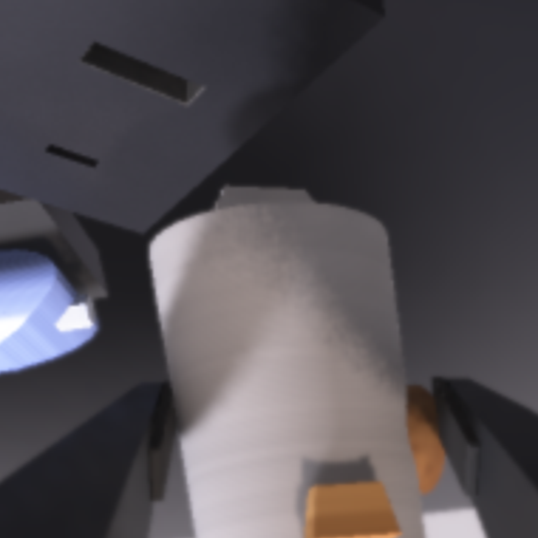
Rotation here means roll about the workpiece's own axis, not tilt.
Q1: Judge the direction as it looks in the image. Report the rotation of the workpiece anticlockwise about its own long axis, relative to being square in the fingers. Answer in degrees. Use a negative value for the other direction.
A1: -18
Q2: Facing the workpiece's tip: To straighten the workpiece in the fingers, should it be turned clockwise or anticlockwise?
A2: clockwise
